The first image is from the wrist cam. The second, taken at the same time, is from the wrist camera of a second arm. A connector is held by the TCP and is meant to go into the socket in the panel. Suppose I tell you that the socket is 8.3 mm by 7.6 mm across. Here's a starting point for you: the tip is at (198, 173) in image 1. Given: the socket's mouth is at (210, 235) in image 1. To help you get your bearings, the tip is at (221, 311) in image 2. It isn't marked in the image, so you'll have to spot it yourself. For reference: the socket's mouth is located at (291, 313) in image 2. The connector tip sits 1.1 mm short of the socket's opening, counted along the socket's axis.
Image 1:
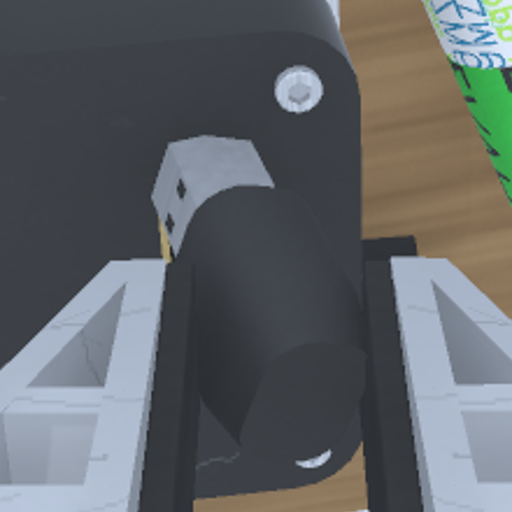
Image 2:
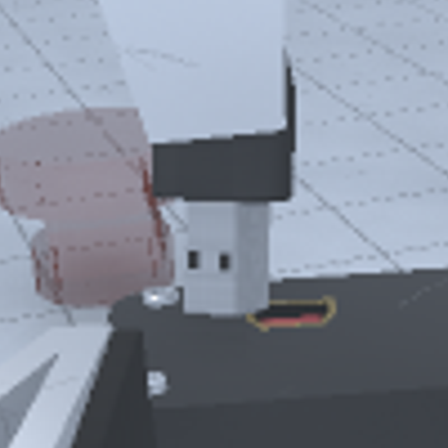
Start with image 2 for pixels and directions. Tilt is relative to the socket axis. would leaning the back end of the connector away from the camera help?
no

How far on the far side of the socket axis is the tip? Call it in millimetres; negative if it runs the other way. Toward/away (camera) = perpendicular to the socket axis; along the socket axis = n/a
-0.6

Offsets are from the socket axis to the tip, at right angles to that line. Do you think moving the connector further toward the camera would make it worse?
Yes

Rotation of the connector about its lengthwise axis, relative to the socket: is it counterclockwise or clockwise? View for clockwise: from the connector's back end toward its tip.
Clockwise

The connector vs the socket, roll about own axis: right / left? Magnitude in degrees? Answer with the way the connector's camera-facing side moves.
Left, 20 degrees

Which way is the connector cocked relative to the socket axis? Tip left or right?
Left

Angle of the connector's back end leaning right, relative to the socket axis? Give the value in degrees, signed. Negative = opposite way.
5
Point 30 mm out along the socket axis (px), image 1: (246, 459)
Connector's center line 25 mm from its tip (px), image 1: (285, 360)
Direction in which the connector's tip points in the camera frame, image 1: [-0.29, -0.58, 0.76]
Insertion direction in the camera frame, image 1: [-0.11, -0.54, 0.84]
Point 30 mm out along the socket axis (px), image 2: (272, 36)
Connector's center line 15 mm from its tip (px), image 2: (223, 171)
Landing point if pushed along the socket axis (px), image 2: (222, 320)
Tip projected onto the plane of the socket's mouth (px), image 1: (197, 166)
